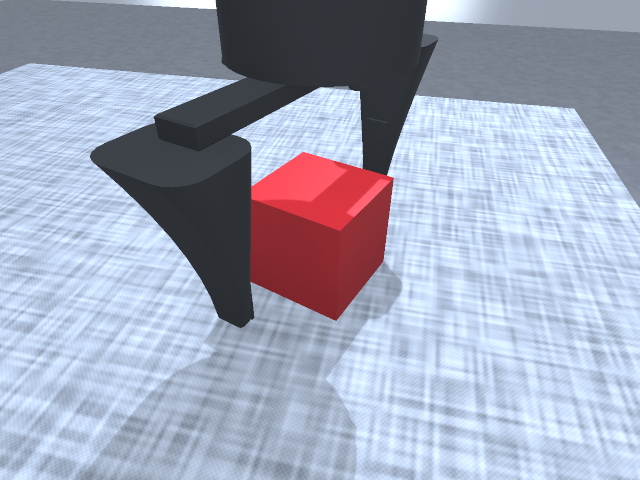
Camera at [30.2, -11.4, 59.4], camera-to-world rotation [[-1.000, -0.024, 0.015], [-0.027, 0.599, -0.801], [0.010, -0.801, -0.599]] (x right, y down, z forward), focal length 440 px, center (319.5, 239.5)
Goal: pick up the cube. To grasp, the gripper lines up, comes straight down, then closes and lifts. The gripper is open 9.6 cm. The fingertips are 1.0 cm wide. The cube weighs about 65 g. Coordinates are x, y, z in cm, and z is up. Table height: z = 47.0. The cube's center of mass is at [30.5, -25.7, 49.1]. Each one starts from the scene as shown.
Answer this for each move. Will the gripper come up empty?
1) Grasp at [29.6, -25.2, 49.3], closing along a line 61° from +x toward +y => No
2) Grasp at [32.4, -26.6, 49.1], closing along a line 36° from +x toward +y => Yes
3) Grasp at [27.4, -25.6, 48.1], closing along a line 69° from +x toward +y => Yes
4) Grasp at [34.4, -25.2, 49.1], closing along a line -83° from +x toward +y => Yes
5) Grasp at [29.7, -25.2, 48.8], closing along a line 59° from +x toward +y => No
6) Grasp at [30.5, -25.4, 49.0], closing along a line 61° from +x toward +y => No
